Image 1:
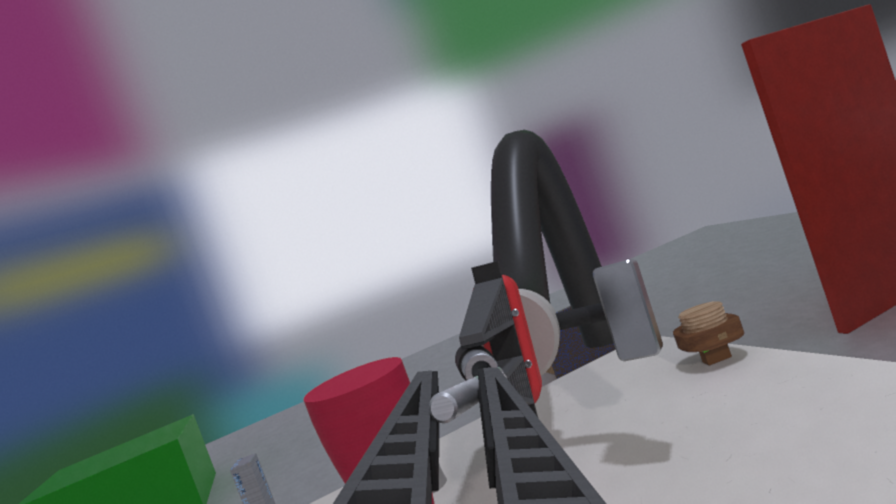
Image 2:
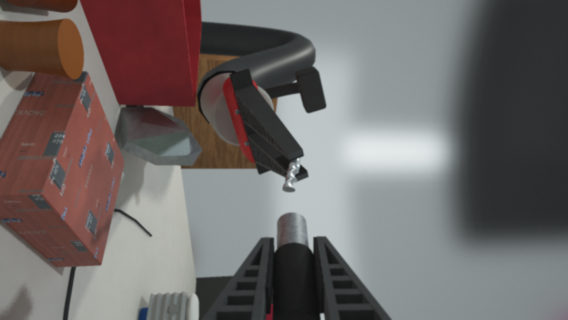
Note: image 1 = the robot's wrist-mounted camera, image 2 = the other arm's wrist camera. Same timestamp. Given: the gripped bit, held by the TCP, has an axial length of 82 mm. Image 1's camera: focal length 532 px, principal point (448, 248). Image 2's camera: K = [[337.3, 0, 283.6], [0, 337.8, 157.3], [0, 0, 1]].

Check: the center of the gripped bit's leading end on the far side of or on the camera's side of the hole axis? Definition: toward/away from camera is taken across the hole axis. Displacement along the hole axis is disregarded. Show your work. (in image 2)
Leading end at (288, 189), hole at (291, 223)
Gap along the axis ≈ 21.4 mm
Pushed straight in, it lands at (290, 215)
Its miss has a component of 8.2 px towards the camera
Scale that way ≈ 1.56 px/mm
Offset = 8.2 / 1.56 = 5.3 mm
=> Camera's side
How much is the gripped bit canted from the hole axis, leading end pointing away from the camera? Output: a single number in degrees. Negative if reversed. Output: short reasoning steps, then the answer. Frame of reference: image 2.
Leading end at (288, 189)
50 mm back along its center line: (294, 165)
If it were straight, that would be at (286, 146)
The difference has a component of 18.4 px away from the camera
At about 1.27 px/mm, that's 18.4 / 1.27 = 14.5 mm
Its rear end leans asin(14.5 / 50) = 17° that way, so its leading end points towards the camera
=> -17
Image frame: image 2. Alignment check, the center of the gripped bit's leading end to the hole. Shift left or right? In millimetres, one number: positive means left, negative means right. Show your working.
Leading end at (288, 189), hole at (291, 223)
Gap along the axis ≈ 21.4 mm
Pushed straight in, it lands at (290, 215)
Its miss has a component of 1.2 px left
Scale that way ≈ 2.02 px/mm
Offset = 1.2 / 2.02 = 0.6 mm
=> -0.6
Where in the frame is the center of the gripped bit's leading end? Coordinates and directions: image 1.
(500, 376)
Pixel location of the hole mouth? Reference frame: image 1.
(481, 371)
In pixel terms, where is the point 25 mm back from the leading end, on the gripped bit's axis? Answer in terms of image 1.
(488, 383)
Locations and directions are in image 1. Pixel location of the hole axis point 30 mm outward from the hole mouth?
(489, 380)
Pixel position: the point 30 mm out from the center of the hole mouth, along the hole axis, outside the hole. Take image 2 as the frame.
(289, 188)
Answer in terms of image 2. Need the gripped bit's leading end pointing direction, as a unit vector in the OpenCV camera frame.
[-0.09, 0.24, -0.97]
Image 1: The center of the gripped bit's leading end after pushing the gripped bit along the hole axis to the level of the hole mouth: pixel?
(493, 369)
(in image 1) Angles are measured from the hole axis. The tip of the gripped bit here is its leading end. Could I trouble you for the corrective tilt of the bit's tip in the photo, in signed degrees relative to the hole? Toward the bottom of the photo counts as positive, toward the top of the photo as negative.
-2°
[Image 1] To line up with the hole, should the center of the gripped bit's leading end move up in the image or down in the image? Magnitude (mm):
0.5 mm down
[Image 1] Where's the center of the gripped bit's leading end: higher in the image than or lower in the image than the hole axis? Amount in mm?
0.5 mm higher
